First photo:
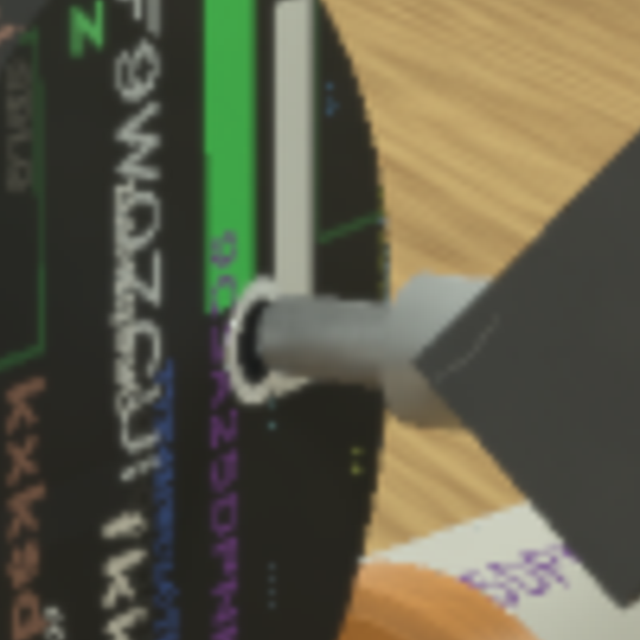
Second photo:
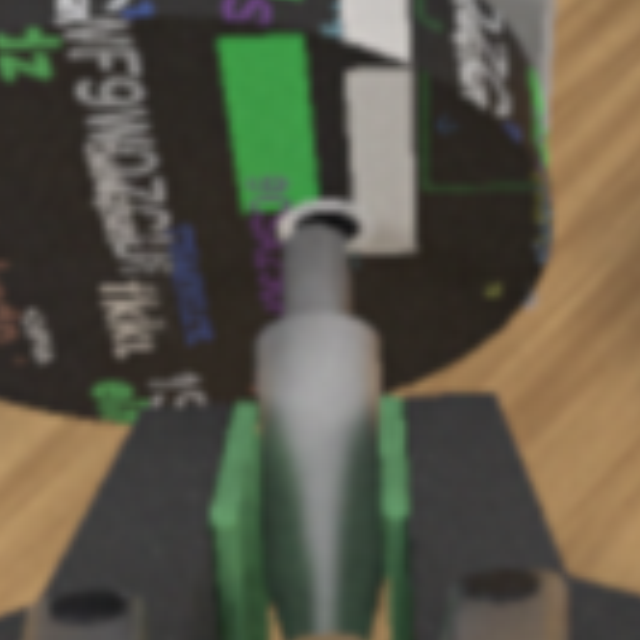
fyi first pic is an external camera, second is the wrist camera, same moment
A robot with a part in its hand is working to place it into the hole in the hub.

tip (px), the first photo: [269, 333]
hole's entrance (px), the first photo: [257, 341]
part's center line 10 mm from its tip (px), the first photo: [402, 348]
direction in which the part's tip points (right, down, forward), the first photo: [-0.86, -0.16, 0.48]
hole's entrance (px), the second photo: [326, 228]
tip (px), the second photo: [314, 236]
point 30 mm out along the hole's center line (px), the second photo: [337, 532]
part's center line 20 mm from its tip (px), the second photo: [320, 436]
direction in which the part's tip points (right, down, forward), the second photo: [-0.07, -0.87, 0.48]
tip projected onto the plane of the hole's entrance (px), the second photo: [314, 222]
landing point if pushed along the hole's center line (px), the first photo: [250, 331]

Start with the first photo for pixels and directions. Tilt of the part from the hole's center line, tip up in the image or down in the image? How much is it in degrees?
0.0 degrees

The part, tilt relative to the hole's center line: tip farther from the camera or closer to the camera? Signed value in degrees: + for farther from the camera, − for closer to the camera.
0.0
